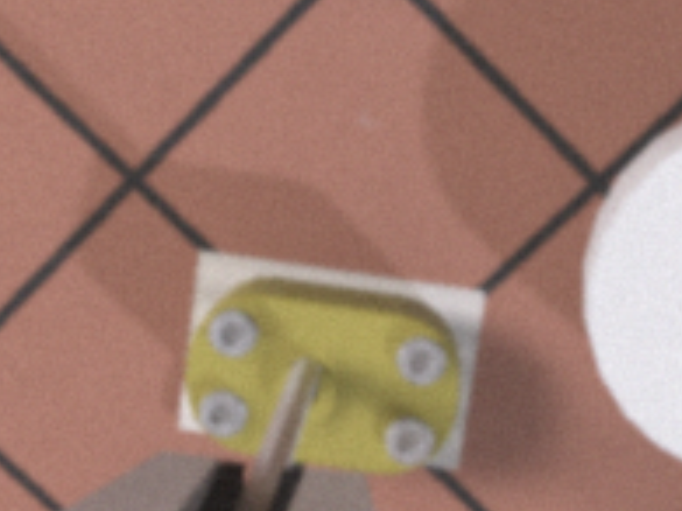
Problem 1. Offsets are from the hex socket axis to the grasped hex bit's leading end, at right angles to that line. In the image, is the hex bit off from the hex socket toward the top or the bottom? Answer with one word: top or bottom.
top

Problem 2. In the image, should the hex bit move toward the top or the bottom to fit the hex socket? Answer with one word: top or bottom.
bottom

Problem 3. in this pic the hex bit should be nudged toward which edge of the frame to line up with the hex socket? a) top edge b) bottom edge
b
